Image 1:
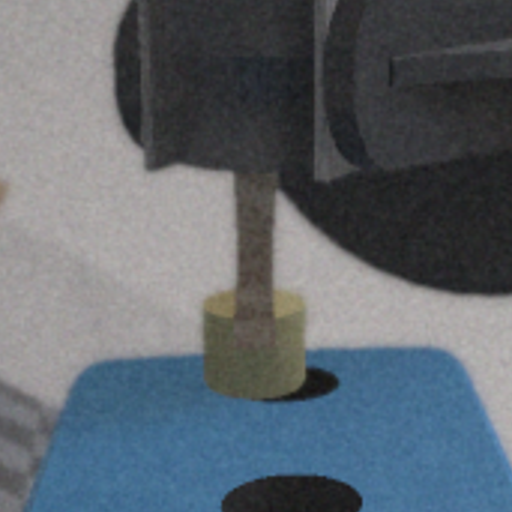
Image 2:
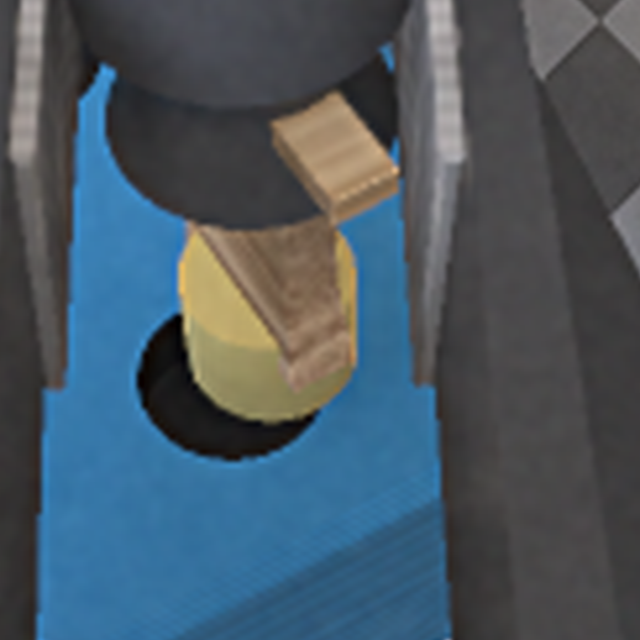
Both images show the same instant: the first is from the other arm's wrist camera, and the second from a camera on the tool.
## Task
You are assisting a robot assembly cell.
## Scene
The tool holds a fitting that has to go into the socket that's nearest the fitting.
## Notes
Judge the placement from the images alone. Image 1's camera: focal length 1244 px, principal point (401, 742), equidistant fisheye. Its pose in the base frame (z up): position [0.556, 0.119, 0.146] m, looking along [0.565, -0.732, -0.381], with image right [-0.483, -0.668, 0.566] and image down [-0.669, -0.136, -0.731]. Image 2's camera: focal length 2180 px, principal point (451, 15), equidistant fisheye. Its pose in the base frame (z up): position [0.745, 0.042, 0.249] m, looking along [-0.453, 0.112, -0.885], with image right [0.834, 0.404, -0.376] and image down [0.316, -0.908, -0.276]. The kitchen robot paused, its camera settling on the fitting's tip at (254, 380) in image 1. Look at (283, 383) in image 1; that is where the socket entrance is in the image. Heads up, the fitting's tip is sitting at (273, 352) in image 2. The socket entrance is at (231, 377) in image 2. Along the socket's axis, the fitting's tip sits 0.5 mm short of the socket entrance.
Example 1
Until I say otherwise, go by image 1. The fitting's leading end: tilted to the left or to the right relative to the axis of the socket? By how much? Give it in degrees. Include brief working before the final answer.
Leading end at (254, 380)
30 mm back along its center line: (256, 131)
If it were straight, that would be at (246, 129)
The difference has a component of 10.1 px to the right
At about 9.21 px/mm, that's 10.1 / 9.21 = 1.1 mm
Its back end leans asin(1.1 / 30) = 2° that way, so its leading end points to the left
Final answer: left, 2°
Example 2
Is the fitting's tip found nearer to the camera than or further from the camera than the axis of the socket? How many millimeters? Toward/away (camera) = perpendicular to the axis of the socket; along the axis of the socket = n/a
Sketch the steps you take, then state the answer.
Image 1: leading end at (254, 380), socket at (283, 383)
Image 2: leading end at (273, 352), socket at (231, 377)
Let g be the gap along the axis, d the offset away from image 1's camera, and s the offset to the right in image 1
s ≈ -3.4 mm
In image 1 it looks 0.4 mm out along the axis: 0.94 g + 0.33 d = 0.4
In image 2 it looks 1.7 mm out along the axis: 0.51 g - 0.75 d - 0.42 s = 1.7
Solving: g = 0.4 mm, d = -0.1 mm
Final answer: nearer, 0.1 mm
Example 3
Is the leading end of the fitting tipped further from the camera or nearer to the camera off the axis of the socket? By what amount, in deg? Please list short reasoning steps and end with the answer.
If it were straight, the fitting would be seen about 71° from end-on
It's seen about 68° from end-on
Its back end leans 71 - 68 = 3° nearer to the camera, so its leading end points further from the camera
Final answer: further, 3°
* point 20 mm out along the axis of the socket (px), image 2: (229, 214)
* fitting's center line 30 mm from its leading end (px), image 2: (250, 80)
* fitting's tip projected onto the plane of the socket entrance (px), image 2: (273, 356)
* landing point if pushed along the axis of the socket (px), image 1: (254, 384)
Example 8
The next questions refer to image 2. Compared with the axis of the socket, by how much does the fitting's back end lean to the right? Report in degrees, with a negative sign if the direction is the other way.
-3
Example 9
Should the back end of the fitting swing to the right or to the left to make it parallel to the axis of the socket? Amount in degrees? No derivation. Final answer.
right, 3°
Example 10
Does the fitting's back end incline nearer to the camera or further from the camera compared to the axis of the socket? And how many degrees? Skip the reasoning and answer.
further, 1°
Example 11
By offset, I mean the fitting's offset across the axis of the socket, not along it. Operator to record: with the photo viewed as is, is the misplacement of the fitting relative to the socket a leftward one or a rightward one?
Rightward
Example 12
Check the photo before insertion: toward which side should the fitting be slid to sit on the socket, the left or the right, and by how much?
The left, 2.9 mm
